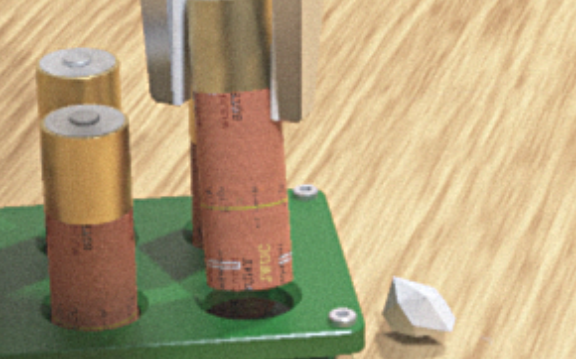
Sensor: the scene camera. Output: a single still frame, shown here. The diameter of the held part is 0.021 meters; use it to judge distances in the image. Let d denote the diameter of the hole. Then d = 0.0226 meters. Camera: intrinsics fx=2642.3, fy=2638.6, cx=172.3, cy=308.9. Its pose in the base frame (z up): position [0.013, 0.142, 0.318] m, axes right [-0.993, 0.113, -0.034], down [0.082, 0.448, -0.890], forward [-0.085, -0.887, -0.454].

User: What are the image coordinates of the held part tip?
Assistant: (249, 282)
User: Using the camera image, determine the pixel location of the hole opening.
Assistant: (248, 295)
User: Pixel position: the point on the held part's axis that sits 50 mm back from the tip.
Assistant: (235, 77)
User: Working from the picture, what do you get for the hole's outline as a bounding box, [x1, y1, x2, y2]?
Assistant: [202, 275, 294, 316]
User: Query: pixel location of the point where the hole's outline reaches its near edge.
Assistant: (248, 316)
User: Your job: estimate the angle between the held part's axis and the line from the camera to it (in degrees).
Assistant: 78 degrees
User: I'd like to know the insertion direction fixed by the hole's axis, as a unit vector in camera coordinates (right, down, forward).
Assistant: [0.03, 0.89, 0.45]
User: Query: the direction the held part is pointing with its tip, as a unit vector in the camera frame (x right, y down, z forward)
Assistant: [0.07, 0.97, 0.21]
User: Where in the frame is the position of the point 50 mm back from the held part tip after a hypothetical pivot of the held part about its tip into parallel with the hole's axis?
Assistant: (245, 90)
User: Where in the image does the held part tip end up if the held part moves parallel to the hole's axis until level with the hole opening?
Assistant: (250, 302)
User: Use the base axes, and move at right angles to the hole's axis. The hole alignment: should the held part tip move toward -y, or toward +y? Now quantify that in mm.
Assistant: -y, 3.6 mm
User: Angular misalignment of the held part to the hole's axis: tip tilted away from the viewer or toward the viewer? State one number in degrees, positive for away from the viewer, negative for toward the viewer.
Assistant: -15
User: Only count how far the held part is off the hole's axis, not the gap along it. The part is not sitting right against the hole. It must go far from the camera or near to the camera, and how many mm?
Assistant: Far from the camera, by 3.6 mm.
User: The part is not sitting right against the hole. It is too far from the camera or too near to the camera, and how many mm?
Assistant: Too near to the camera, by 3.6 mm.
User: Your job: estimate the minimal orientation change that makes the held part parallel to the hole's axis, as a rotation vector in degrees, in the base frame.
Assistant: [-15, -1, 0]
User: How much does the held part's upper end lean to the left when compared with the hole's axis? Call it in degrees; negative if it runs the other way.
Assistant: 3
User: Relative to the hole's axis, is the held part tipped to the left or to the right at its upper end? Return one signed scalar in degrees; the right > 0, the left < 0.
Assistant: -3
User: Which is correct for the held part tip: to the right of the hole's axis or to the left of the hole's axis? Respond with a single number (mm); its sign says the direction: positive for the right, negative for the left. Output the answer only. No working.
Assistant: 0.5
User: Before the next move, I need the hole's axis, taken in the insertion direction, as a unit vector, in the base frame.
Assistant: [0.00, 0.00, -1.00]
